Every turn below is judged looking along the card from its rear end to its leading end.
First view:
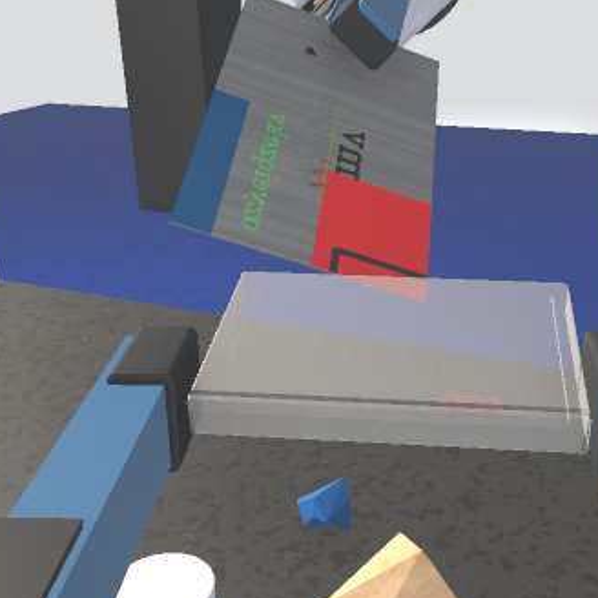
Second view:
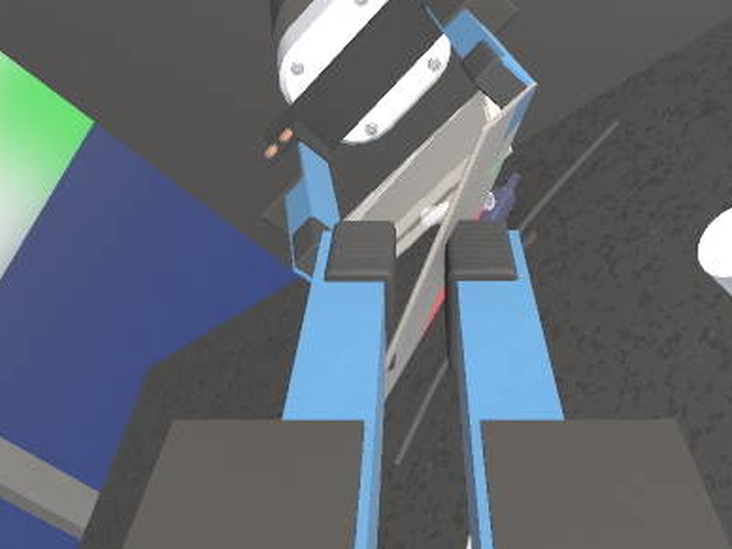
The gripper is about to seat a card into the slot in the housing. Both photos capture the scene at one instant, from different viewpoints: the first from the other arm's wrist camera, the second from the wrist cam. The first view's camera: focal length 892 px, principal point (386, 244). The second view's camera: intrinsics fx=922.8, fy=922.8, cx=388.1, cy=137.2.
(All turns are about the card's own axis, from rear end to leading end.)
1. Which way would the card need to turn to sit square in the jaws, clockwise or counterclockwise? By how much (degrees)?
23° counterclockwise
